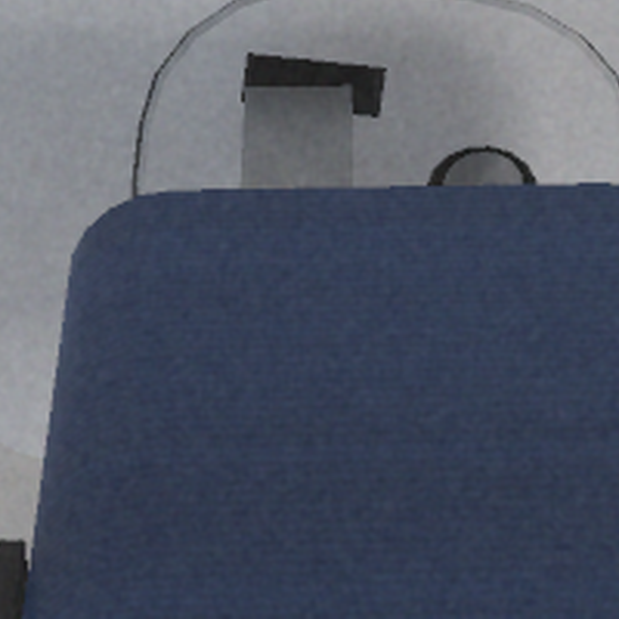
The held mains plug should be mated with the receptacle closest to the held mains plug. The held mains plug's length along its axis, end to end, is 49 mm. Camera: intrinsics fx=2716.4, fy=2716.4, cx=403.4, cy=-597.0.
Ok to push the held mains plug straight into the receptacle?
No. Twist the held mains plug 7 degrees clockwise, as seen from its back end. Then push it straight in.
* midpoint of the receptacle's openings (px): (385, 183)
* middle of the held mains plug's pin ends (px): (385, 181)
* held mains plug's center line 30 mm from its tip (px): (397, 553)
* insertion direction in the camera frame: [0.00, -0.35, 0.94]
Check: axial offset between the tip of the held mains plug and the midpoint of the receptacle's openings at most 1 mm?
yes
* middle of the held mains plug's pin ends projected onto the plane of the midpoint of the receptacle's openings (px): (385, 178)
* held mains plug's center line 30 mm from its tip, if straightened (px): (383, 552)
